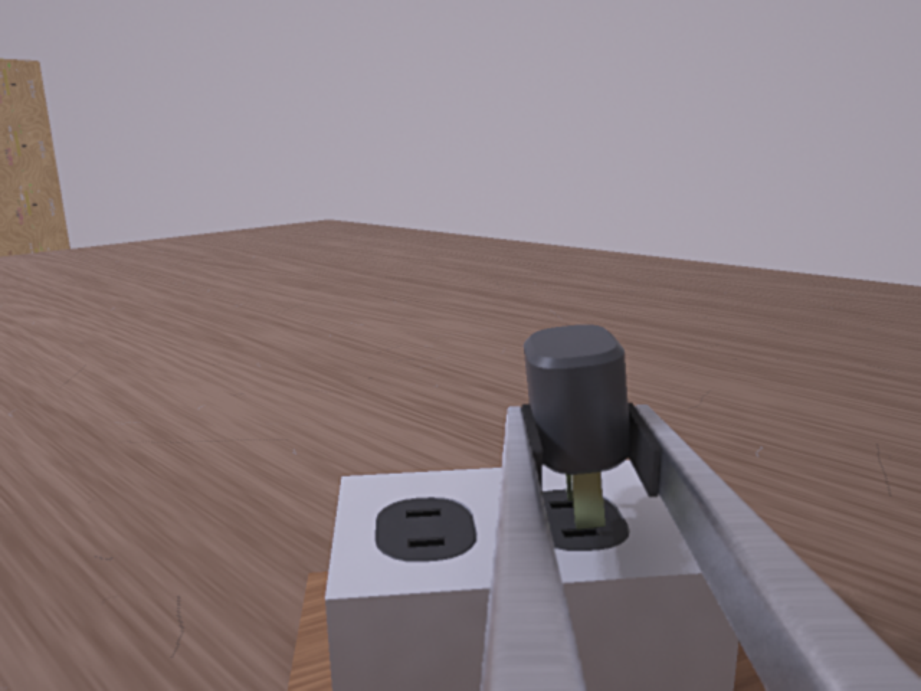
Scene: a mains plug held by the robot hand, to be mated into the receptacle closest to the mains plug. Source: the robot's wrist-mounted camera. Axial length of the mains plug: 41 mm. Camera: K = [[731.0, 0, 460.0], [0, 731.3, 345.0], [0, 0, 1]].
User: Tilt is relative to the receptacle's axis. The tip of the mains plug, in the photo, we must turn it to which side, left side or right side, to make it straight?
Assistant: left
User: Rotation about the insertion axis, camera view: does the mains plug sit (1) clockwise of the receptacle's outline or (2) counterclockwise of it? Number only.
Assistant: 1
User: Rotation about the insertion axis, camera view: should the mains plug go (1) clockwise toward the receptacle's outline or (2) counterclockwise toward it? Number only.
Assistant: 2
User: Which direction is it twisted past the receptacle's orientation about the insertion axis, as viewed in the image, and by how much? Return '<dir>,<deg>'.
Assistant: clockwise,5.2
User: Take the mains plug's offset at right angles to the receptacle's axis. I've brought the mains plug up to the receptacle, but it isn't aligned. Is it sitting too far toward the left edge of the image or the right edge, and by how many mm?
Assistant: The right edge, 2.5 mm
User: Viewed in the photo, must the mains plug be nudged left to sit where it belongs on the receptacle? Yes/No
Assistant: Yes
